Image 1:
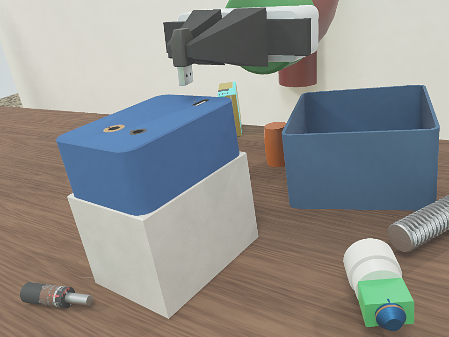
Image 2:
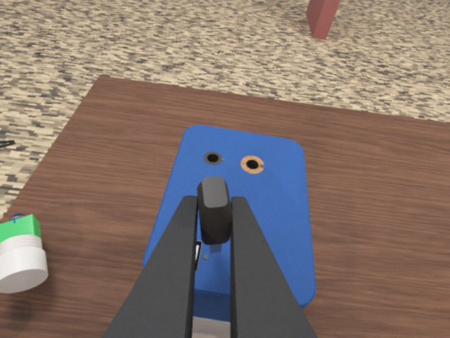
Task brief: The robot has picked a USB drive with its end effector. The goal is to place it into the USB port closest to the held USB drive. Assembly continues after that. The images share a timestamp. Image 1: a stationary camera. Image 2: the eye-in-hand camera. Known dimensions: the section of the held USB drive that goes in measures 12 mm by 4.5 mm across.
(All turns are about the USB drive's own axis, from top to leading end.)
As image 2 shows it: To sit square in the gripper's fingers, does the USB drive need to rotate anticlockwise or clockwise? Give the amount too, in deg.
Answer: clockwise, 8°
